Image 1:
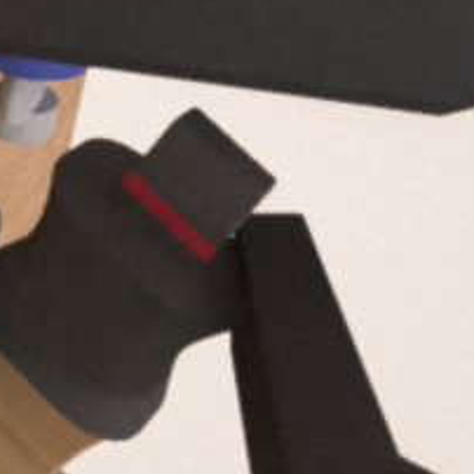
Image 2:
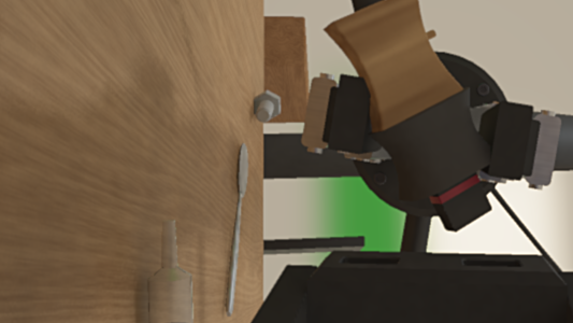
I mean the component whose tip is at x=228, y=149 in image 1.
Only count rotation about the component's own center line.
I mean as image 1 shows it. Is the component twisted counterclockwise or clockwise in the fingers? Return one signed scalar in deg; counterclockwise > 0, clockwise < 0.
-29
